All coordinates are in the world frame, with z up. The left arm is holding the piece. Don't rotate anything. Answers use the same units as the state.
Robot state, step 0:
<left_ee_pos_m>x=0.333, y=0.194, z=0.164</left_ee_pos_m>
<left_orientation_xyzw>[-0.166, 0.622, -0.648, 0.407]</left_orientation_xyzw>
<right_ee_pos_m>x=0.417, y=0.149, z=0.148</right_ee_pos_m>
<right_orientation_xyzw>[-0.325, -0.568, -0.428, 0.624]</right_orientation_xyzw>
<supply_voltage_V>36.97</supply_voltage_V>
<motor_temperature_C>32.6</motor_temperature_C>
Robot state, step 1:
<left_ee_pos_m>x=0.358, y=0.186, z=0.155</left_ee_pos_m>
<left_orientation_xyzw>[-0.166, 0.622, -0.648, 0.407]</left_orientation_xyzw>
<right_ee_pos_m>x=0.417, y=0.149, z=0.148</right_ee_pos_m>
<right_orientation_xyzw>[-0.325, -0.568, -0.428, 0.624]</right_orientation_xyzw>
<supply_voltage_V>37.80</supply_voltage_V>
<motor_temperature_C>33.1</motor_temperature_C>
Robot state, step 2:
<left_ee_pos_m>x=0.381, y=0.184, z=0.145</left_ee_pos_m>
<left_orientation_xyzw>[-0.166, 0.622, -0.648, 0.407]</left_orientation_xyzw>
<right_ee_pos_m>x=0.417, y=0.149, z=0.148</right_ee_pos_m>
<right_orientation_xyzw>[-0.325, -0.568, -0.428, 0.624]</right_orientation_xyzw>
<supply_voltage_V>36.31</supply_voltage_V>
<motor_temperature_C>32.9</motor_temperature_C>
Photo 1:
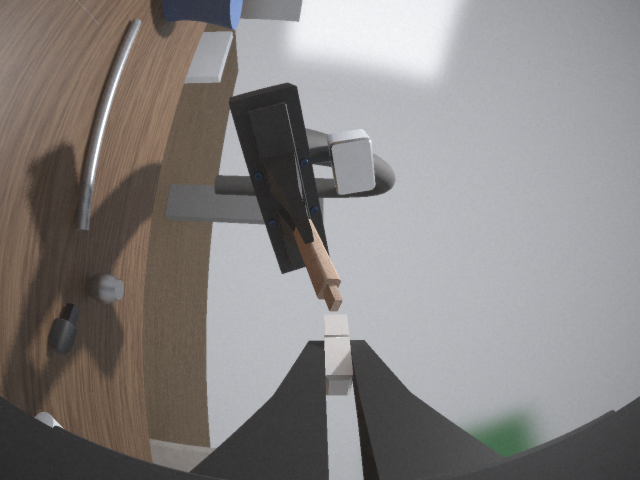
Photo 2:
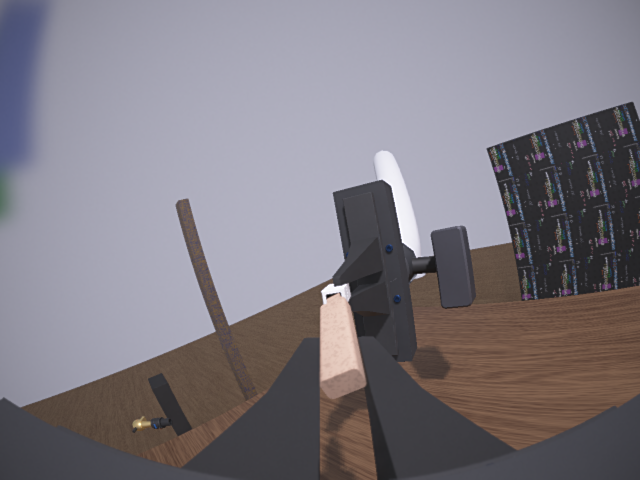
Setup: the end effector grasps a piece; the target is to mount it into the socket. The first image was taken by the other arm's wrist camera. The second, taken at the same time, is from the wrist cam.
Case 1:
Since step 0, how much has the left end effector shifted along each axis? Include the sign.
x=0.048, y=-0.010, z=-0.019
